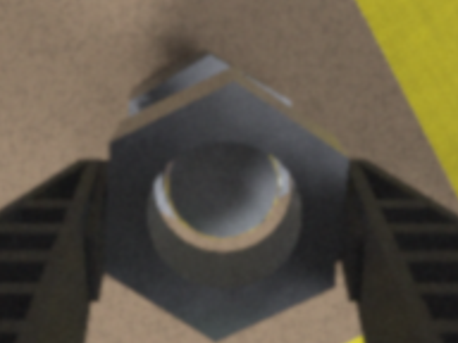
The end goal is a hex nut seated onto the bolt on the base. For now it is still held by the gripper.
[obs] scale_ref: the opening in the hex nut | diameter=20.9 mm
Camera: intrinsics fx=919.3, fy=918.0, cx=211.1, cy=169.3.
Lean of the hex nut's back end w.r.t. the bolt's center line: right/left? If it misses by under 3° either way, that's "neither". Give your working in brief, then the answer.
Leading end at [222, 186]
10 mm back along its center line: [223, 203]
If it were straight, that would be at [228, 201]
The difference has a component of 4.7 px left
At about 6.97 px/mm, that's 4.7 / 6.97 = 0.7 mm
Its back end leans asin(0.7 / 10) = 4° that way, so its leading end points right
Answer: left
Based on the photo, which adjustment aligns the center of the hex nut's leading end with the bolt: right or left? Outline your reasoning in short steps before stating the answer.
Leading end at [222, 186], bolt at [222, 185]
Gap along the axis ≈ 9.6 mm
Pushed straight on, it lands at [218, 173]
Its miss has a component of 4.8 px left
Scale that way ≈ 6.08 px/mm
Offset = 4.8 / 6.08 = 0.8 mm
Answer: right
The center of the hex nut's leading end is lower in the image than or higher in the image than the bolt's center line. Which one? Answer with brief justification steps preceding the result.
Leading end at [222, 186], bolt at [222, 185]
Gap along the axis ≈ 9.6 mm
Pushed straight on, it lands at [218, 173]
Its miss has a component of 12.1 px up in the image
Scale that way ≈ 5.94 px/mm
Offset = 12.1 / 5.94 = 2.0 mm
Answer: higher
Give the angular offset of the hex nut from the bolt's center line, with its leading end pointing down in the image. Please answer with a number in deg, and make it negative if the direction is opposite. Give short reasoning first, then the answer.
Leading end at [222, 186]
10 mm back along its center line: [223, 203]
If it were straight, that would be at [228, 201]
The difference has a component of 1.0 px down in the image
At about 6.78 px/mm, that's 1.0 / 6.78 = 0.1 mm
Its back end leans asin(0.1 / 10) = 1° that way, so its leading end points up in the image
Answer: -1
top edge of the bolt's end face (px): [223, 130]
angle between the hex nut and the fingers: 14°
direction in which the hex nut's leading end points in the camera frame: [0.00, -0.22, 0.97]
